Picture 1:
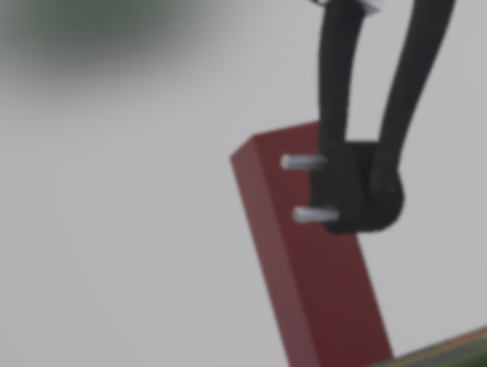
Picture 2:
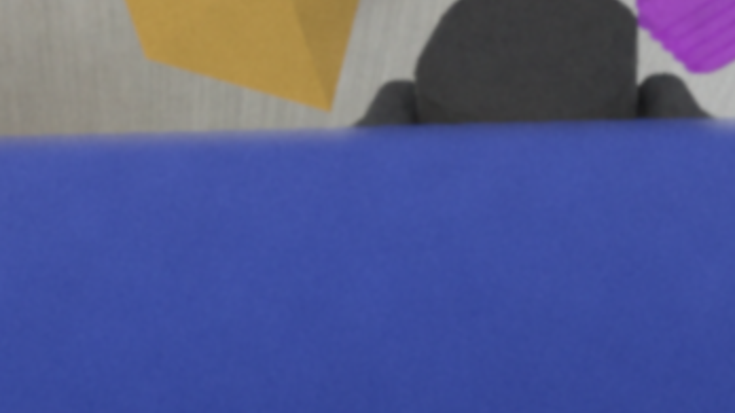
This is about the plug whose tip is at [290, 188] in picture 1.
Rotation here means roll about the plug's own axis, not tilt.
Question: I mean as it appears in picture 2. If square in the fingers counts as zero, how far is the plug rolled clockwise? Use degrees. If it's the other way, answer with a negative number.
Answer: +13
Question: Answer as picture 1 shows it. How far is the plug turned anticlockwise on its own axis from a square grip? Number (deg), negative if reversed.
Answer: +13
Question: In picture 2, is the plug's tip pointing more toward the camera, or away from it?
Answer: Away
